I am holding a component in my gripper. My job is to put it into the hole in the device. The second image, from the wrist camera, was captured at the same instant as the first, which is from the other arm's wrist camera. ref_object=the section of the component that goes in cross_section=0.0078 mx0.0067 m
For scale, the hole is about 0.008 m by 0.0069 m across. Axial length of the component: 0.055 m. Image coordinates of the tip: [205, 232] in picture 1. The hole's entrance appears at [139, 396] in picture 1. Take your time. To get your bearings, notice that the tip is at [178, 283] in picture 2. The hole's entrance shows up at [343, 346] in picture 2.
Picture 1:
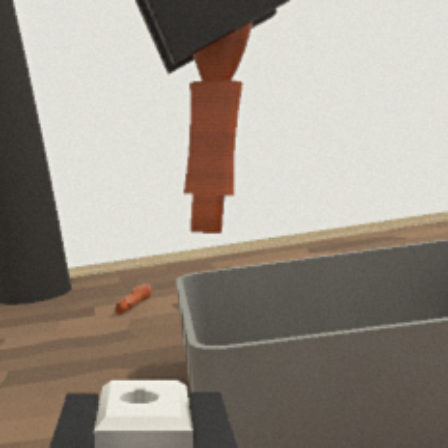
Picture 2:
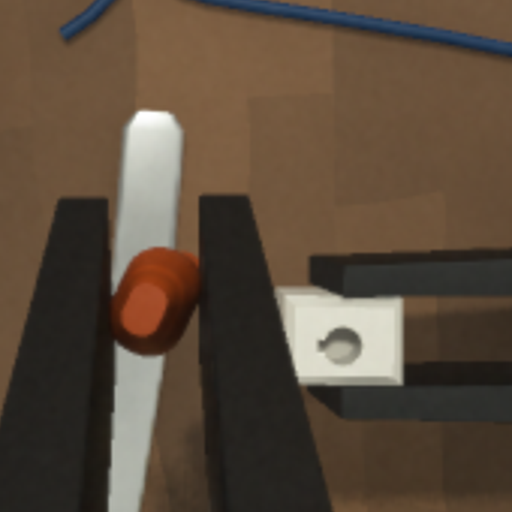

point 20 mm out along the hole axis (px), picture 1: [137, 284]
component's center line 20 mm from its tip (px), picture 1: [212, 130]
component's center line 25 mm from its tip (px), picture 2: [166, 292]
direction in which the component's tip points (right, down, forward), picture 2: [0.07, 0.05, 1.00]
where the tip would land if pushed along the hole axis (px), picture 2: [176, 268]
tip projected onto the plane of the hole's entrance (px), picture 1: [203, 348]
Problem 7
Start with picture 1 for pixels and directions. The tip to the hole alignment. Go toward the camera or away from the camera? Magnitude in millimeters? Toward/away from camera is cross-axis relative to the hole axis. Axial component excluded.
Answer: toward, 30.6 mm
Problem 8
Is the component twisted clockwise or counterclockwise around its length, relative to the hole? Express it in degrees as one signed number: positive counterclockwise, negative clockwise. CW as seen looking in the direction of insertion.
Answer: -24
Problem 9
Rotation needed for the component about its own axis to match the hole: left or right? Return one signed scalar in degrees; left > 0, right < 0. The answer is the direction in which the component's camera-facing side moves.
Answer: -24
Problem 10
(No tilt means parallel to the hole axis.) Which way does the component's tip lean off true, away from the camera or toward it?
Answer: Toward
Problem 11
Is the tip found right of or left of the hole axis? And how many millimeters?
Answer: right, 12.5 mm
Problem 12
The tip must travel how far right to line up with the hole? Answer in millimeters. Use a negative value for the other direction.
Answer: -12.5
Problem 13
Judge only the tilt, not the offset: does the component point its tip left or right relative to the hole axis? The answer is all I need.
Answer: left
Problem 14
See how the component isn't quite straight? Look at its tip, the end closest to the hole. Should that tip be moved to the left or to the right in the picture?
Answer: Right
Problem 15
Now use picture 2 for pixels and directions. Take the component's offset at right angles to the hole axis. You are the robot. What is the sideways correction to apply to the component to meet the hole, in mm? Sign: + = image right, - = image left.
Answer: +29.9 mm
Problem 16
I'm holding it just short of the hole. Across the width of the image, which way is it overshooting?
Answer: To the left.
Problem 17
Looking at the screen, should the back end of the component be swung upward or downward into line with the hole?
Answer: downward
